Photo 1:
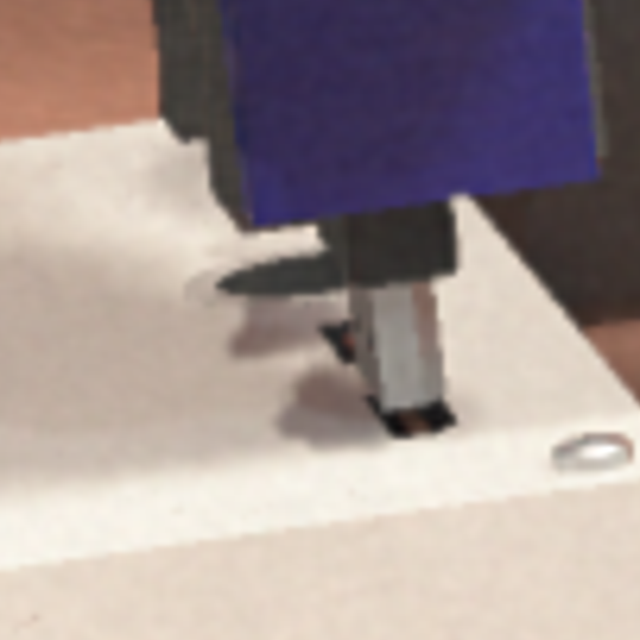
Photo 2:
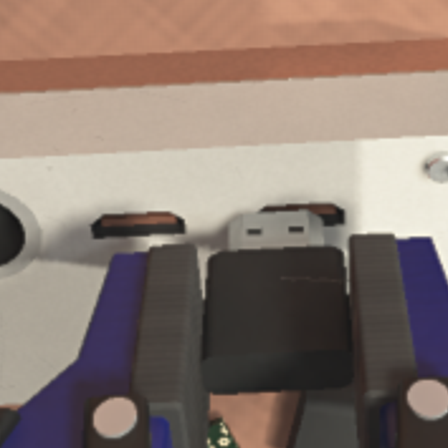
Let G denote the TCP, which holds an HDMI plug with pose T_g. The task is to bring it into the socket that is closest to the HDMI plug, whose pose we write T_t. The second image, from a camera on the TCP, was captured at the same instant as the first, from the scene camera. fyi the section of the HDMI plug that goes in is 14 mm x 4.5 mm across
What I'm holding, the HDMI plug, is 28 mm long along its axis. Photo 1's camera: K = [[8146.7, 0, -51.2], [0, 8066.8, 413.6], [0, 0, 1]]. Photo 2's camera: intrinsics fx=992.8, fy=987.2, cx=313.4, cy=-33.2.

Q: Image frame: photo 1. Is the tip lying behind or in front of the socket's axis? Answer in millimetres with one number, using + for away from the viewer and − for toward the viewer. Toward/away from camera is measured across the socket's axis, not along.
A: +3.5
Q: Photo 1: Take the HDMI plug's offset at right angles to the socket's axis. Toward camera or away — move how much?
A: 3.5 mm toward the camera.
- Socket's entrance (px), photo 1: (413,413)
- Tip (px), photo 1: (403,387)
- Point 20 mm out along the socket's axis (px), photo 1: (379,122)
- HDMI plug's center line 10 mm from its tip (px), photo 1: (387,243)
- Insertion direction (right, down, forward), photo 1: [0.12, 0.97, 0.22]
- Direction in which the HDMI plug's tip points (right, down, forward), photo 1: [0.12, 0.97, 0.22]
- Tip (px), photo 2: (276,222)
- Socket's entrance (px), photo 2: (298,215)
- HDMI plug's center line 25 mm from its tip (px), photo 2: (277,356)
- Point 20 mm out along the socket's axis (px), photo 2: (303,318)
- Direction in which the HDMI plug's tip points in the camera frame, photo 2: [-0.04, -0.48, 0.88]
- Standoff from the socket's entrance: 1.0 mm
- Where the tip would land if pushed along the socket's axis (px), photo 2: (275,217)
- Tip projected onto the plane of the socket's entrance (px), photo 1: (405,402)
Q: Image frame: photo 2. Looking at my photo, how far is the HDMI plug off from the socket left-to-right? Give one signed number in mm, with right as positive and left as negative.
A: -3.5 mm
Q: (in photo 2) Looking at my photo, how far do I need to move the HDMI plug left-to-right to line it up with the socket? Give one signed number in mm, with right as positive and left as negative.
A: +3.5 mm
